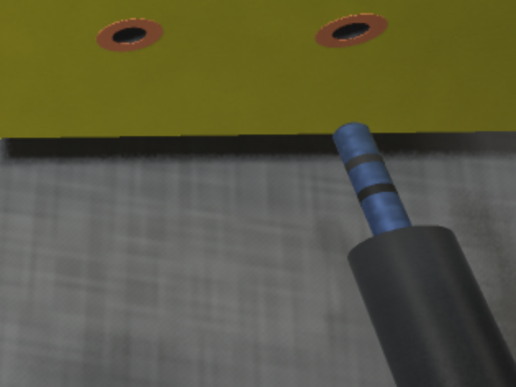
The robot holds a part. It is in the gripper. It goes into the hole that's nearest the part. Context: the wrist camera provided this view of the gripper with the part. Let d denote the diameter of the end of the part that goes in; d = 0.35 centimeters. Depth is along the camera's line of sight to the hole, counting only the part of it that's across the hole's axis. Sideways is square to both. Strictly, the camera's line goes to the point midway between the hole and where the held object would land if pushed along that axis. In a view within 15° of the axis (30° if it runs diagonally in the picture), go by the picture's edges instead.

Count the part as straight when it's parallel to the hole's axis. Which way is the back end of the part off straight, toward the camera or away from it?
Toward the camera, by 8°.
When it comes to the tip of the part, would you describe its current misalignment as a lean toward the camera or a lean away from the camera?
Away
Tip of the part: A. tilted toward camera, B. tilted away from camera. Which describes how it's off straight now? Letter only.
B
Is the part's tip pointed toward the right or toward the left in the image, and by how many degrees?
Toward the left, 7°
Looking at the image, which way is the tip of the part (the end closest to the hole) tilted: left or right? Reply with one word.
left
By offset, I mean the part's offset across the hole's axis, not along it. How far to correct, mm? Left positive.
-2.6 mm
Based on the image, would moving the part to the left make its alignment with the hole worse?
Yes
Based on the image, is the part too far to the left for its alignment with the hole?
Yes
